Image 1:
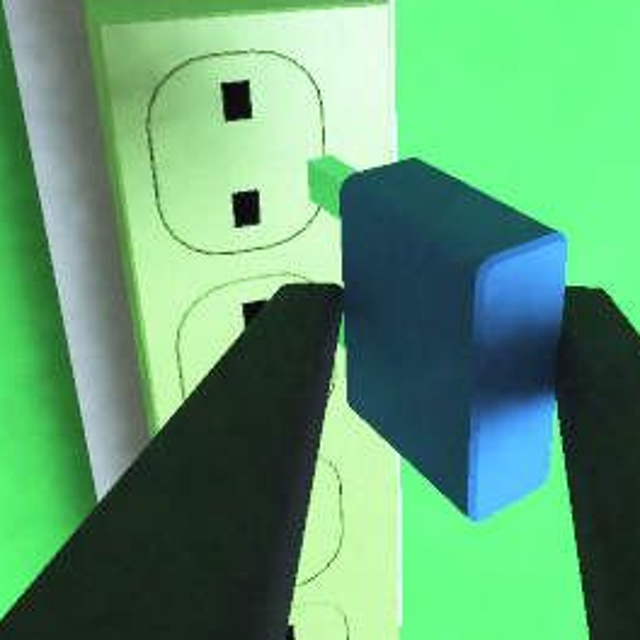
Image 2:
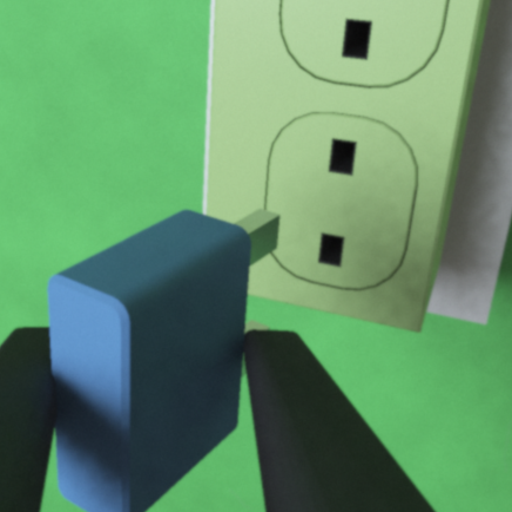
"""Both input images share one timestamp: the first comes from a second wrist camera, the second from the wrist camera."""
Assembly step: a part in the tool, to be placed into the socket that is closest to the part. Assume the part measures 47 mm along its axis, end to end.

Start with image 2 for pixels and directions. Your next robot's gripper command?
Tilt the part's rear end 14° right, pivoting on its tip. Shift the part 3.5 mm right. Then slide it straight in.
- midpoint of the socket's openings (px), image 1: x=241, y=156
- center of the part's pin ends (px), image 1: x=321, y=241
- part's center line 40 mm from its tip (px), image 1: x=485, y=360
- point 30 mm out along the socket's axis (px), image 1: x=281, y=218
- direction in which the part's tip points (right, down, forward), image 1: [-0.63, -0.34, 0.70]
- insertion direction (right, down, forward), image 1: [-0.43, -0.38, 0.82]
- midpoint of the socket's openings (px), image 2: x=336, y=204
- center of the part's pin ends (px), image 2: x=265, y=284
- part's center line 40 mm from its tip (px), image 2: x=118, y=388
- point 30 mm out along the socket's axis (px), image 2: x=300, y=261
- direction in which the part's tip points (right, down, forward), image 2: [0.59, -0.34, 0.73]
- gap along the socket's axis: 40.8 mm
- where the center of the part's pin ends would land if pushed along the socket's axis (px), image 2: x=320, y=202
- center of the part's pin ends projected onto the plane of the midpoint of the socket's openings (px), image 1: x=260, y=153
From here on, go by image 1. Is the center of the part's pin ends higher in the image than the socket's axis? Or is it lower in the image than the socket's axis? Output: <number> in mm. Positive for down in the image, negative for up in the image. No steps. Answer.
-0.1
